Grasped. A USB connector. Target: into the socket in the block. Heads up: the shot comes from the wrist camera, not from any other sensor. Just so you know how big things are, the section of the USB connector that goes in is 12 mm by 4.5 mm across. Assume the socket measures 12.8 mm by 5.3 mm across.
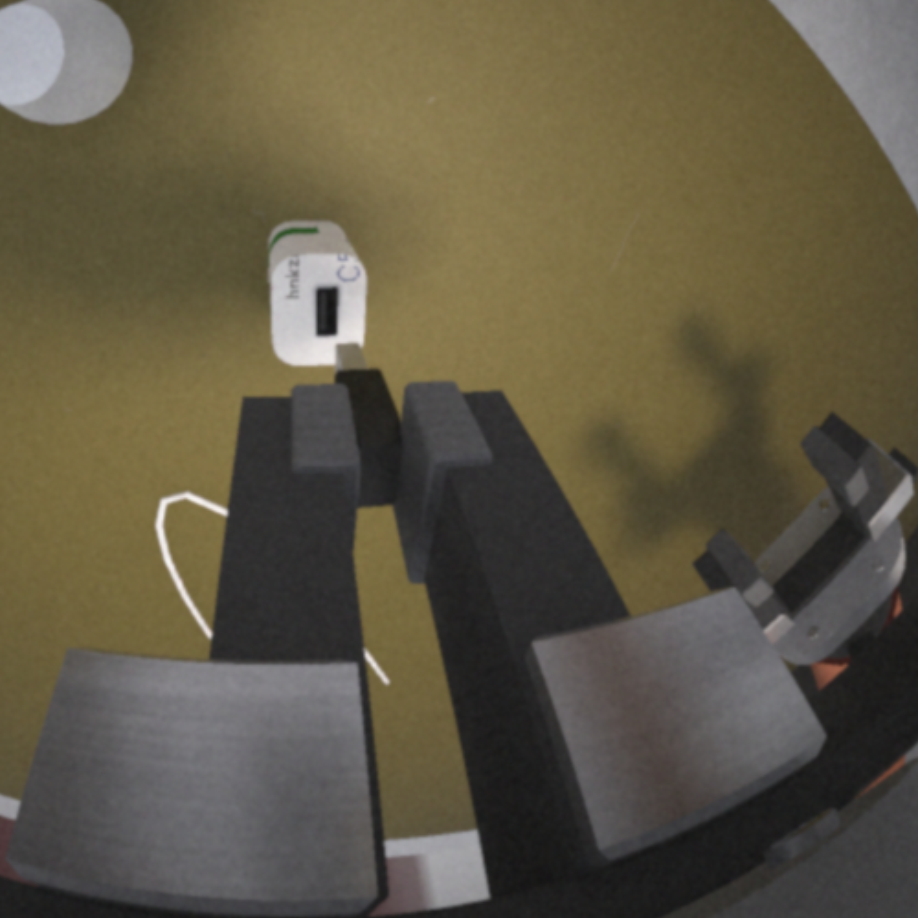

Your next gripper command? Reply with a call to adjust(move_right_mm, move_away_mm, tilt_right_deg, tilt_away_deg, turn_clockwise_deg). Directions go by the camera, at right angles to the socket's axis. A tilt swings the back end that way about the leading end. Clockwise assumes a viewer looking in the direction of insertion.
adjust(-0.4, 0.0, 0, 0, 0)
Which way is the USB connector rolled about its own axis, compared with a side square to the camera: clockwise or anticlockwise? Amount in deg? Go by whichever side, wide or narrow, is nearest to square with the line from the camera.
Clockwise, 16.4 degrees
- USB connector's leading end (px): [346, 370]
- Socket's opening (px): [327, 312]
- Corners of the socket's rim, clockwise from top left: [316, 287], [338, 286], [337, 336], [315, 336]
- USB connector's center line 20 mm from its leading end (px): [364, 431]
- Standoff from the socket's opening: 28.4 mm
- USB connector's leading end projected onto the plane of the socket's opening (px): [328, 311]
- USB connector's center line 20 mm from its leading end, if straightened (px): [364, 431]
